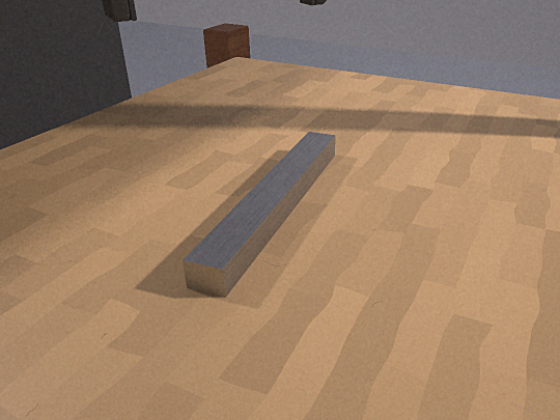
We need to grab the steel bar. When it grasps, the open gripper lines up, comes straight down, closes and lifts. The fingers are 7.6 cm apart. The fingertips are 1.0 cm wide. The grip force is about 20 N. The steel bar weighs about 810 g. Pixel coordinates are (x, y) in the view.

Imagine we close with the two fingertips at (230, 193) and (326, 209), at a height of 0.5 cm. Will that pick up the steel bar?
Yes
